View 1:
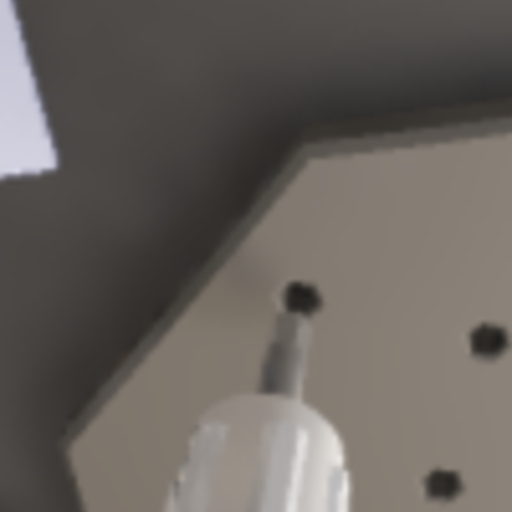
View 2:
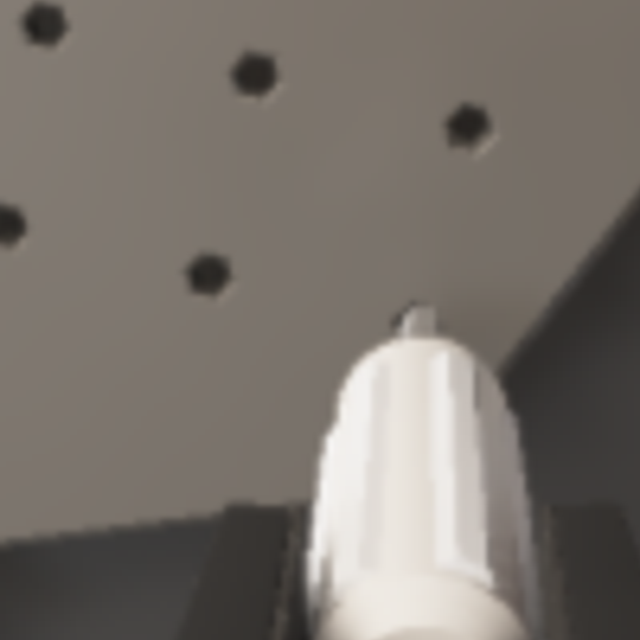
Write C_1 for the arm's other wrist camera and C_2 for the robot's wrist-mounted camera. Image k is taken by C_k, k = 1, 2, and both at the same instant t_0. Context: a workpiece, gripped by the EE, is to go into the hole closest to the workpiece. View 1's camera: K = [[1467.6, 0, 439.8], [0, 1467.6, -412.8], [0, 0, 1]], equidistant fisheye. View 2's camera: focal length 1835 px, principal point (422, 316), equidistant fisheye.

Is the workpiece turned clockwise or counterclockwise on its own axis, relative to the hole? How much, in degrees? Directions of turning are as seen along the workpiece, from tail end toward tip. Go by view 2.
Unclear from this view: somewhere between 12 degrees clockwise and 23 degrees counterclockwise. A closer look or another angle would help.
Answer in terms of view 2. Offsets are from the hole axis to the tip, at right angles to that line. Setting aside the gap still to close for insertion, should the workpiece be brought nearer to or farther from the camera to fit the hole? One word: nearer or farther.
farther
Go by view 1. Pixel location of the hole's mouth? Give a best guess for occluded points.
(298, 300)
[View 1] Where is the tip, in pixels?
(291, 326)
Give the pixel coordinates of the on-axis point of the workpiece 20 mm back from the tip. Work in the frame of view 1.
(277, 394)
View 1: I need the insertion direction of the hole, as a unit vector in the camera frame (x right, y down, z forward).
[0.00, 0.00, 1.00]
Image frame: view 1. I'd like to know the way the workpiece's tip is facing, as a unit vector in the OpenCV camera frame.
[0.00, 0.00, 1.00]
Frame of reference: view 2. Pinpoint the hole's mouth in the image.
(418, 327)
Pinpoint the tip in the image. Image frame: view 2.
(422, 326)
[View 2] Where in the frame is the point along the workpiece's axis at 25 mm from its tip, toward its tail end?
(422, 387)
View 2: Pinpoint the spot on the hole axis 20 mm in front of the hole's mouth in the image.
(417, 374)
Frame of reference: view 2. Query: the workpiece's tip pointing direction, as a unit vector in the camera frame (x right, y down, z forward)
[0.00, -0.29, 0.96]
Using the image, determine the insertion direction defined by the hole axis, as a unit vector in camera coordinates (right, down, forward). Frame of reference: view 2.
[0.00, -0.29, 0.96]
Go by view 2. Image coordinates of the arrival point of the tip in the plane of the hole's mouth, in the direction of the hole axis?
(422, 315)
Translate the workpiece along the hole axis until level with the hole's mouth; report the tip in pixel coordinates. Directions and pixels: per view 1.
(294, 310)
